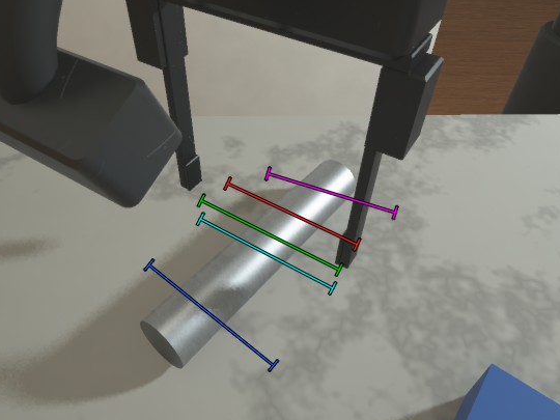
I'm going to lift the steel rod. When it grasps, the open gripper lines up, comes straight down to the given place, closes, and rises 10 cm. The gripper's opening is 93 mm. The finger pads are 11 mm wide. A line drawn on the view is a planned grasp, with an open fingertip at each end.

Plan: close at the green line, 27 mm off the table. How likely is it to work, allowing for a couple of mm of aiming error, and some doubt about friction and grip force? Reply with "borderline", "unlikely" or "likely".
unlikely
